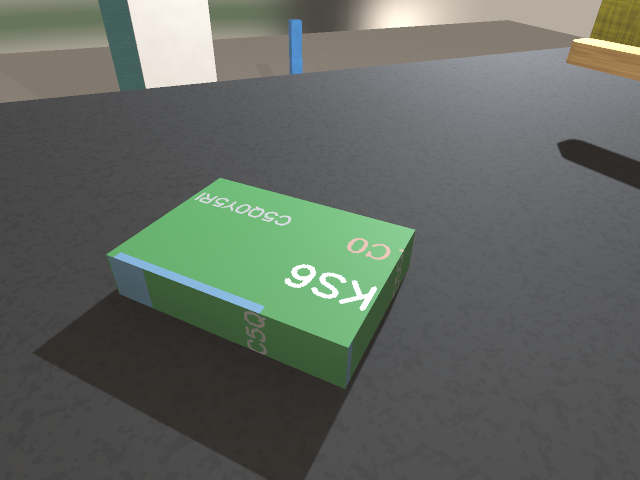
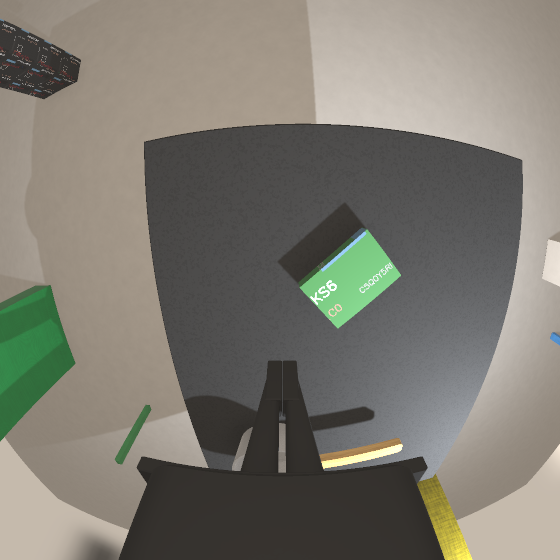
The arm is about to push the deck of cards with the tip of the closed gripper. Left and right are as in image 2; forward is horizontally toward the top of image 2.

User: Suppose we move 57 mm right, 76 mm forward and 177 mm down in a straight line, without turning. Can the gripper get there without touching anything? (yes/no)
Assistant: no
